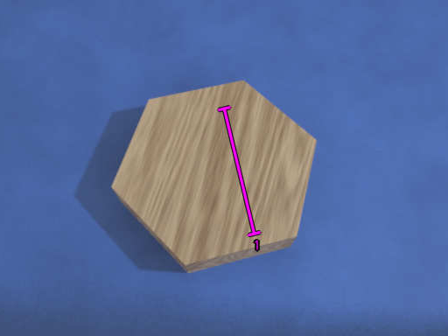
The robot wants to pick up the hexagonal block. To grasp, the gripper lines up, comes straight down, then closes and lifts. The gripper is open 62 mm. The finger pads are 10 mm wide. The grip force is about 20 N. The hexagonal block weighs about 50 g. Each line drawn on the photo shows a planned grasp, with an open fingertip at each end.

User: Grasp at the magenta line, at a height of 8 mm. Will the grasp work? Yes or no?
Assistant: No
